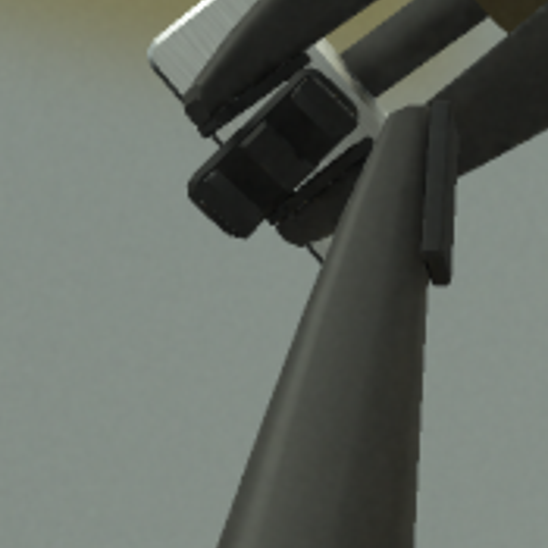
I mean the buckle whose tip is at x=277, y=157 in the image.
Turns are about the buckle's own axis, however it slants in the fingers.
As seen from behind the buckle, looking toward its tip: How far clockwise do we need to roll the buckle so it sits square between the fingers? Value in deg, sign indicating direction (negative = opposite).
-9
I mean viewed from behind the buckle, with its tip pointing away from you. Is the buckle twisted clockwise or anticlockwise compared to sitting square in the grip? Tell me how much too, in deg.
clockwise, 9°
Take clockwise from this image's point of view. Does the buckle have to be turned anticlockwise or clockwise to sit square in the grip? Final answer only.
clockwise
